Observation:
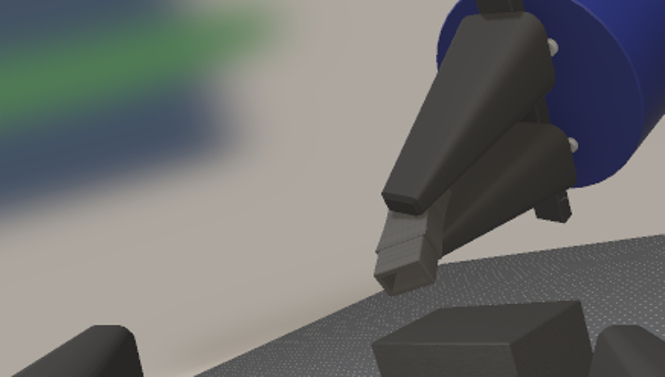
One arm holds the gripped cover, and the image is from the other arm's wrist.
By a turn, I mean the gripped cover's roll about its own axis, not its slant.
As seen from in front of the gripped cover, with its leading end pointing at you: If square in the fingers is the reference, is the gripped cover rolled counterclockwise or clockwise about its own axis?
Counterclockwise
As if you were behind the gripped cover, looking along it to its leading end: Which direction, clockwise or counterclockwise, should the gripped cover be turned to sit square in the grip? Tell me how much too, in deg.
10 degrees counterclockwise
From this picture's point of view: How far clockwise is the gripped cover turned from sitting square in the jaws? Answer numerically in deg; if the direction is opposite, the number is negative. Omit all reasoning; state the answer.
-10
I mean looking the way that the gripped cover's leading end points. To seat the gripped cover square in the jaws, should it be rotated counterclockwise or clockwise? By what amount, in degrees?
10 degrees counterclockwise
